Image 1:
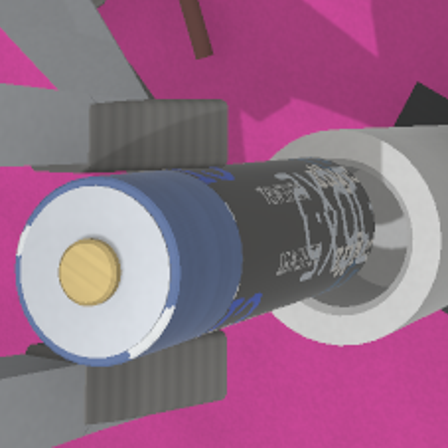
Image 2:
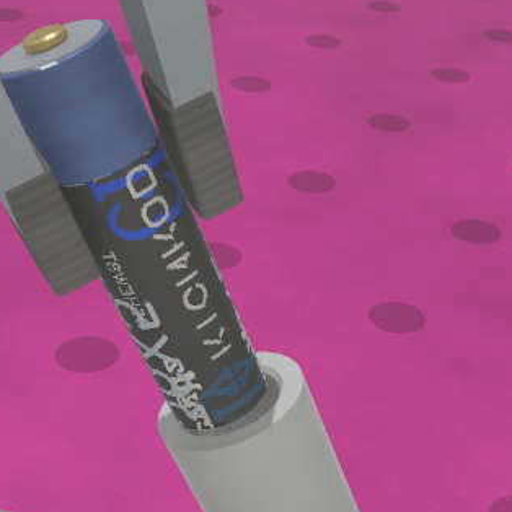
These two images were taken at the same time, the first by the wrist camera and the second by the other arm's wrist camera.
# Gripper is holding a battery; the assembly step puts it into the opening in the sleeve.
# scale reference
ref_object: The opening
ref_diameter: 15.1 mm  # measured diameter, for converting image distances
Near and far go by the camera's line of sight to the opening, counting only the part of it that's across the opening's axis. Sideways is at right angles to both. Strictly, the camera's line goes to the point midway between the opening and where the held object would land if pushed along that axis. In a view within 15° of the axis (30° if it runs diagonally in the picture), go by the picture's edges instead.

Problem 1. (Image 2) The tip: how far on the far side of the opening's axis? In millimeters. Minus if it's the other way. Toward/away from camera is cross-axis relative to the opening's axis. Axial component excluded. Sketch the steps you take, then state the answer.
Image 2: tip at (221, 399), opening at (229, 399)
Image 1: tip at (312, 224), opening at (338, 236)
Let g be the gap along the axis, d the offset away from image 2's camera, and s the offset to the right in image 2
s ≈ -1.0 mm
In image 2 it looks 0.5 mm out along the axis: 0.85 g + 0.53 d = 0.5
In image 1 it looks 2.4 mm out along the axis: 0.33 g - 0.87 d + 0.37 s = 2.4
Solving: g = 2.1 mm, d = -2.4 mm
Answer: -2.4
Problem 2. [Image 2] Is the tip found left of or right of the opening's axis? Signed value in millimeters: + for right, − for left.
-1.0
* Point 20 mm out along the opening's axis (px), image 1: (272, 253)
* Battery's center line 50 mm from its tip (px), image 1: (93, 271)
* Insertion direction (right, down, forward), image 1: [0.35, 0.12, 0.93]
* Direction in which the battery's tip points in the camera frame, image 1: [0.35, 0.12, 0.93]
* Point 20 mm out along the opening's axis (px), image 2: (173, 283)
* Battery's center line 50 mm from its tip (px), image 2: (48, 45)
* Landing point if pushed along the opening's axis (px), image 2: (227, 410)
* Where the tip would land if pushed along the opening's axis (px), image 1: (319, 222)
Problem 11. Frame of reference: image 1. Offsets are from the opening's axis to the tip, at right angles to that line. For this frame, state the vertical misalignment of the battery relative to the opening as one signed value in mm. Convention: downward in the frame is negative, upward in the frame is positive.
+1.9 mm
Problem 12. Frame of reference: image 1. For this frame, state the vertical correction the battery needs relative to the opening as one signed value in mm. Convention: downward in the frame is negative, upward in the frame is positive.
-1.9 mm
